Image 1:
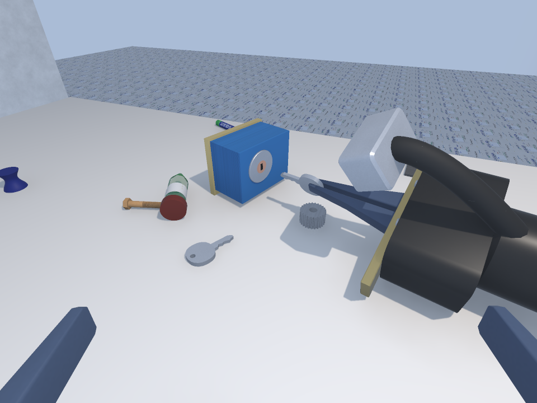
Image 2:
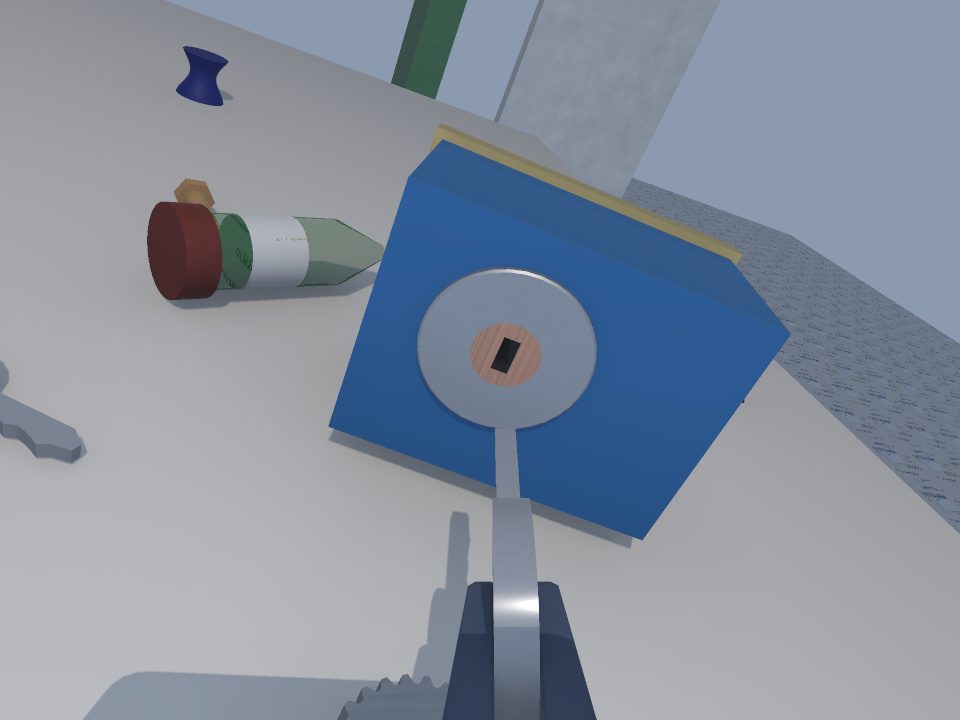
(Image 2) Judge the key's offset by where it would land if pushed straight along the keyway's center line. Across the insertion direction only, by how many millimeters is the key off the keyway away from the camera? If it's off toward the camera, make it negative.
+0.6 mm
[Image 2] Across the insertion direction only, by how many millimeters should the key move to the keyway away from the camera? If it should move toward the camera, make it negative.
-0.6 mm
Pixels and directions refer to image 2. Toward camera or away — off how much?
0.6 mm away from the camera.
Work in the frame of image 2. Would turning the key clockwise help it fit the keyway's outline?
Yes.
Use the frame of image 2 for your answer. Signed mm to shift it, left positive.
1.1 mm
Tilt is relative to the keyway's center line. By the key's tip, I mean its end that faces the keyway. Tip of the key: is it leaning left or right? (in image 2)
Left.
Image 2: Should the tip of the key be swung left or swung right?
It should be swung right.
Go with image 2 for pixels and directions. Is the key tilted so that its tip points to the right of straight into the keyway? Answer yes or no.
no
